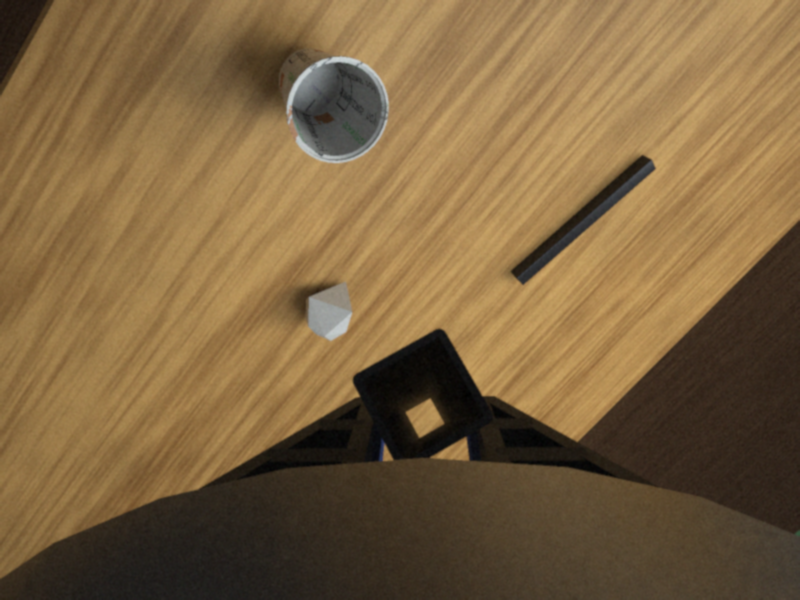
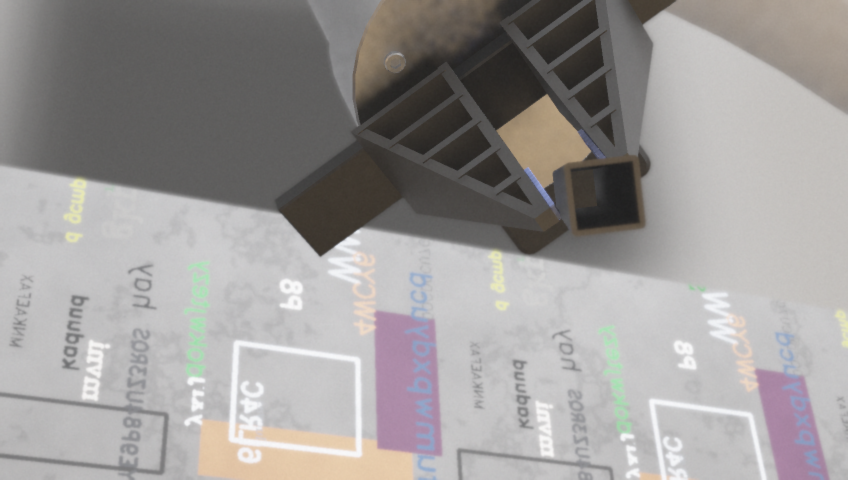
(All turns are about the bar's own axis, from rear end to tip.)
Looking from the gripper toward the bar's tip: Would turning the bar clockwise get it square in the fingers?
Yes
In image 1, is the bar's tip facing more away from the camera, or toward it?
Away
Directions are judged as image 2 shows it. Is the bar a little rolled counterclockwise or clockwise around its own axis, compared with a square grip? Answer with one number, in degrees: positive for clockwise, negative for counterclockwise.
+29
